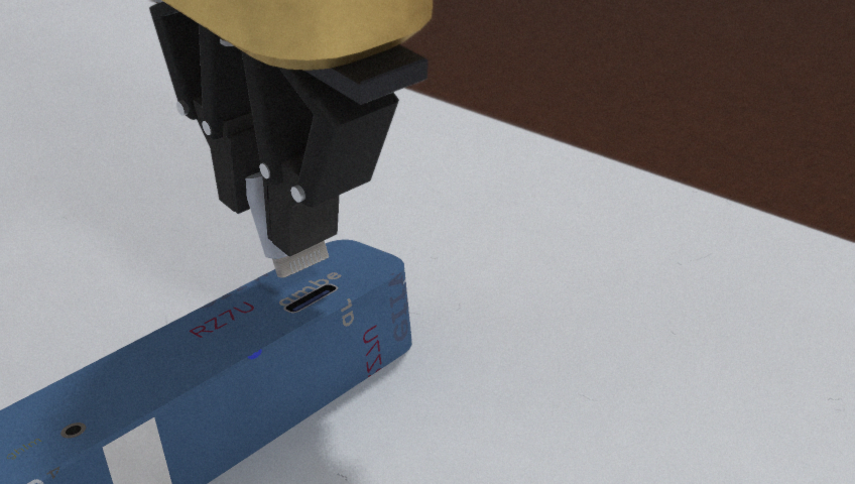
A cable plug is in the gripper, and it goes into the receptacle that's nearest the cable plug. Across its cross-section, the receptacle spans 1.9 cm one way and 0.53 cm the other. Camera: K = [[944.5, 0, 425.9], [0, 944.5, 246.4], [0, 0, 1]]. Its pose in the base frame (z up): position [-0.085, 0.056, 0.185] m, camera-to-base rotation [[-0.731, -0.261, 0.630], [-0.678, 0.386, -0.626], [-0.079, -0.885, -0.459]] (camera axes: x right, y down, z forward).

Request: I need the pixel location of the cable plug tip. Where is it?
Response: (303, 266)
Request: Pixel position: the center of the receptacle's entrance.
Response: (311, 298)
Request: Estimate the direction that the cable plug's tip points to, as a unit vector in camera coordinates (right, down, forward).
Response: [0.24, 0.93, 0.27]
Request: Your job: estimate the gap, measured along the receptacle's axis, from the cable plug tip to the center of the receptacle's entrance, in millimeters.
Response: 11.0 mm
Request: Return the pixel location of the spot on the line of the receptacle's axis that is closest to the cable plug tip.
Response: (306, 268)
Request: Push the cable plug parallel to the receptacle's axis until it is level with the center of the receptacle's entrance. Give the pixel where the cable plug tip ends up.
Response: (308, 296)
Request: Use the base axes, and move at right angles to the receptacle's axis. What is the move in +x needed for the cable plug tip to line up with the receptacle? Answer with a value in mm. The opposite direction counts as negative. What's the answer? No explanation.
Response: -1.4
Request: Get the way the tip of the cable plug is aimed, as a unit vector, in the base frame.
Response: [-0.25, 0.02, -0.97]
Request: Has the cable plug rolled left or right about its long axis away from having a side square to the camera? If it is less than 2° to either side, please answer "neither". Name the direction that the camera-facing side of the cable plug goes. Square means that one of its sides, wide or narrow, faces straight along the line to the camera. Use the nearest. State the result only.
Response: Right
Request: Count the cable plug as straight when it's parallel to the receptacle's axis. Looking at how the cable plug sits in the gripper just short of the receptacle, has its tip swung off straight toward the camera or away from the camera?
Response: Its tip has swung 12.6° toward the camera.
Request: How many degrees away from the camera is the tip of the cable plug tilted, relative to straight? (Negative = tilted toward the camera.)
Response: -12.6°
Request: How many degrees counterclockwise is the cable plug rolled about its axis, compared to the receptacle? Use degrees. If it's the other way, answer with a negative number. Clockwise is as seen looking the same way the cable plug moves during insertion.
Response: -5.4
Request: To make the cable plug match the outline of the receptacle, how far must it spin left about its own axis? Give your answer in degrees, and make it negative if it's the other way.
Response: -5.4
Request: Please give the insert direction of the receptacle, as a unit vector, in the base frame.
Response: [0.00, 0.00, -1.00]
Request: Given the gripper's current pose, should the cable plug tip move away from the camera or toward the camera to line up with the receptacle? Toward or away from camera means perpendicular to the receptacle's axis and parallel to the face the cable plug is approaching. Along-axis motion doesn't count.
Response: Toward
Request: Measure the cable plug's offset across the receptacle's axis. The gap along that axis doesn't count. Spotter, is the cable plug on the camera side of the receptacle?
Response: No
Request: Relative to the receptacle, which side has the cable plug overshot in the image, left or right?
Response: Left
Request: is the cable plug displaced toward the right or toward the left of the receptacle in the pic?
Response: toward the left
